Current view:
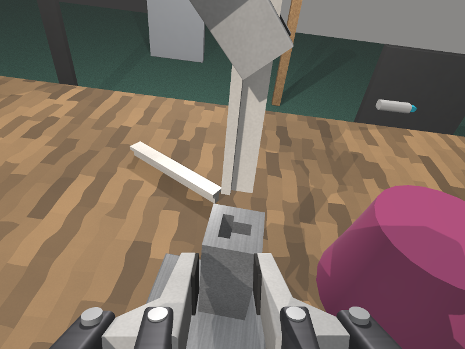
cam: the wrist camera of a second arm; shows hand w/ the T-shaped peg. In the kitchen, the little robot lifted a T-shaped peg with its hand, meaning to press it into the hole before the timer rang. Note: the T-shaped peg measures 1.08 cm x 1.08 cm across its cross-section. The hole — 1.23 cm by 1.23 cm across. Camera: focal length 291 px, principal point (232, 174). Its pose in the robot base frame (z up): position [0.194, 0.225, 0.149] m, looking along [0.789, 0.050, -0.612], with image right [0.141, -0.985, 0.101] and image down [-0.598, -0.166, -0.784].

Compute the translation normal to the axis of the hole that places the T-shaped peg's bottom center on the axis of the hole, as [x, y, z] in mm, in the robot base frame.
[-1.2, -1.5, 0.0]
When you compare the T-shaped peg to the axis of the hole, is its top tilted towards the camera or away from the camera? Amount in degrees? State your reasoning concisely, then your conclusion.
If it were straight, the T-shaped peg would be seen about 50° from end-on
It's seen about 57° from end-on
Its top leans 57 - 50 = 7° away from the camera, so its bottom points towards the camera
Answer: Away, 7 deg
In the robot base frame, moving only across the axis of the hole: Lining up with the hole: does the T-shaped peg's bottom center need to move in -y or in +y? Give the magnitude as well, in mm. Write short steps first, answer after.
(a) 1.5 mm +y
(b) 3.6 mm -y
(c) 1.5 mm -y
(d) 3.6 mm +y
Move right ≈ 1.5 mm, along [0.02, -1.00, 0.00]
Move away from the camera ≈ -1.2 mm, along [1.00, 0.02, 0.00]
y: 1.5 × -1.0 + -1.2 × 0.02 = -1.5 mm
Answer: c
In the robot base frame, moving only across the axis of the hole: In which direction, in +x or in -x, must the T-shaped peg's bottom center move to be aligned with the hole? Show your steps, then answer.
Move right ≈ 1.5 mm, along [0.02, -1.00, 0.00]
Move away from the camera ≈ -1.2 mm, along [1.00, 0.02, 0.00]
x: 1.5 × 0.02 + -1.2 × 1.0 = -1.2 mm
Answer: -x
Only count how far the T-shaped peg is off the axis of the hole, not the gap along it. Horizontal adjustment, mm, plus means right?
1.5 mm
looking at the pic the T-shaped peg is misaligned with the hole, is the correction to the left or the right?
to the right
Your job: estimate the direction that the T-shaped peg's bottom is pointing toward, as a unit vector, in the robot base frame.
[-0.13, -0.03, -0.99]
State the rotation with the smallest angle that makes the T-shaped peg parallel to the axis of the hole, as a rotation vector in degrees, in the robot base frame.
[1, -7, 0]
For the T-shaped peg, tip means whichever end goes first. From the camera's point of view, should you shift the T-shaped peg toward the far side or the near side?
The near side
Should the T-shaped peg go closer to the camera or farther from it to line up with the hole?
Closer
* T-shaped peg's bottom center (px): (237, 187)
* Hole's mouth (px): (235, 227)
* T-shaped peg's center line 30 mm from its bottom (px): (247, 106)
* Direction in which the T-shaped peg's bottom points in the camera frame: [-0.09, 0.86, 0.50]
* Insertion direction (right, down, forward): [-0.10, 0.78, 0.61]
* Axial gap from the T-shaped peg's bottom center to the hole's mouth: 19.5 mm
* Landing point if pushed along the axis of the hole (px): (232, 224)
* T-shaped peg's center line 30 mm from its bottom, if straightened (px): (249, 111)
